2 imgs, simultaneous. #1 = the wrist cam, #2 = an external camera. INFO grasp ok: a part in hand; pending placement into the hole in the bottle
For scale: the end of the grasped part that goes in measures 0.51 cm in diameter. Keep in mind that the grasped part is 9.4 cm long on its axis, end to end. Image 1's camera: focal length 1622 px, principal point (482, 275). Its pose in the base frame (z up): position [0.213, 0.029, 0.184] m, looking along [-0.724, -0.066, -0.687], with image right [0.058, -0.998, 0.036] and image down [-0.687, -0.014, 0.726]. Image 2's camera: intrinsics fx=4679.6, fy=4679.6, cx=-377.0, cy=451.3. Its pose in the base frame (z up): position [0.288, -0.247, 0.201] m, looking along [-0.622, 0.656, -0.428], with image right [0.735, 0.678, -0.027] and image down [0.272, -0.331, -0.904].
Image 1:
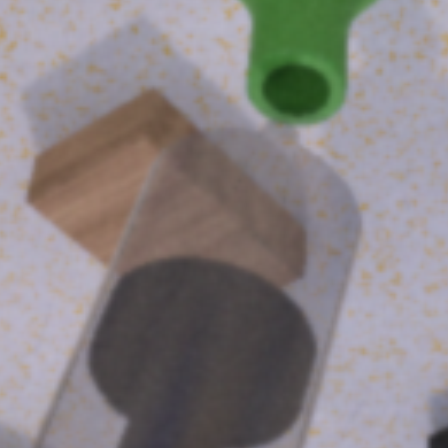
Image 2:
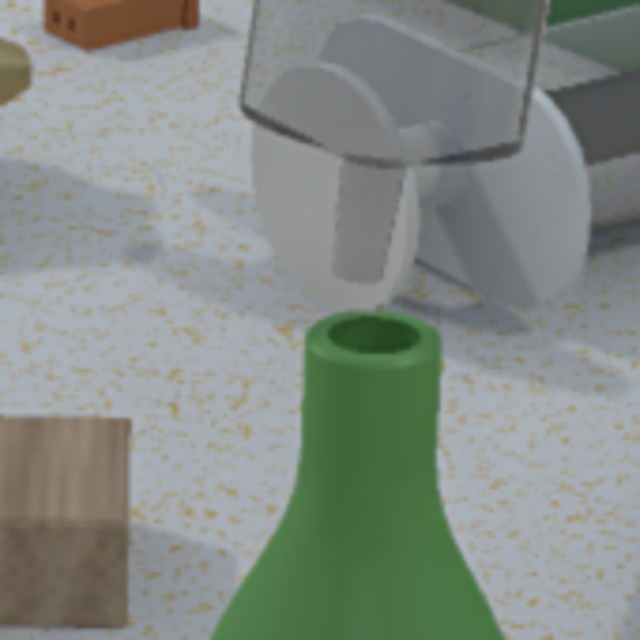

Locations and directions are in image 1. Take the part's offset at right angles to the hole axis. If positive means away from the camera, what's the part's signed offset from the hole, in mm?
+3 mm
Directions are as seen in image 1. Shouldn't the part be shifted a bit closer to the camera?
Yes
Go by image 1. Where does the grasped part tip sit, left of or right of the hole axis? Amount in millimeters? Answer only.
1 mm left
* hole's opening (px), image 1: (296, 90)
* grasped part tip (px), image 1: (281, 134)
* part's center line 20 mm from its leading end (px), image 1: (235, 264)
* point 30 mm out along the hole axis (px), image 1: (282, 296)
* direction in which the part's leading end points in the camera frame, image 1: [0.13, -0.70, 0.70]
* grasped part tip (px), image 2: (356, 276)
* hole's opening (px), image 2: (373, 335)
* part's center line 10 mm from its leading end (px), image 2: (375, 154)
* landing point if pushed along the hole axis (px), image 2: (354, 320)
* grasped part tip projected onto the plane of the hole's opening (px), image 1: (282, 110)
